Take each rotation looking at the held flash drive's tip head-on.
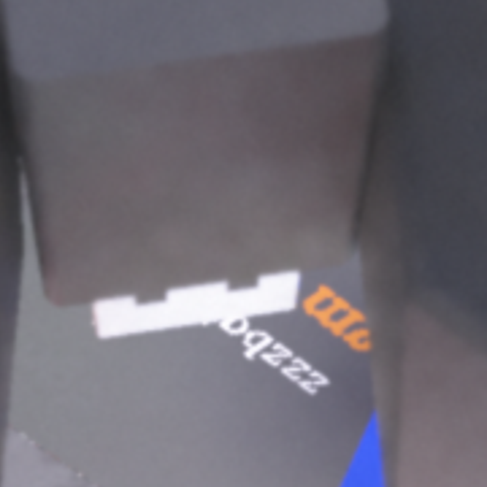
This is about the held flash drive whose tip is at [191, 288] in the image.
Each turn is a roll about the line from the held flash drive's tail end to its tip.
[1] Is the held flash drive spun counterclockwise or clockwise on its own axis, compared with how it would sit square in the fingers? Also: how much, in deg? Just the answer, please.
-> 9 degrees clockwise
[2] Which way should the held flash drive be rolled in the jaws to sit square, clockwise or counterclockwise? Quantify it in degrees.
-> 9 degrees counterclockwise
